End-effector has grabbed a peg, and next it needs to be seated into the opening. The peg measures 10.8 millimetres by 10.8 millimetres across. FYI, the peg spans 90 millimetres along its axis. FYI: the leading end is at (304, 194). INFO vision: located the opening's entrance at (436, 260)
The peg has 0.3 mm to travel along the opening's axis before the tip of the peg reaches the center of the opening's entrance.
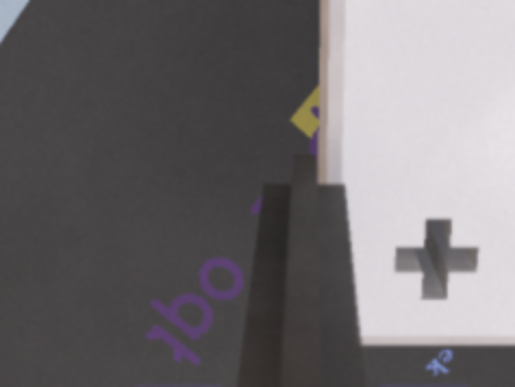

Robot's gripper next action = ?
Shift the peg 14.9 mm right and 13.5 mm farther from the camera. Then guide it straight in.
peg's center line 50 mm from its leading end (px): (302, 333)
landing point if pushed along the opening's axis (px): (304, 194)
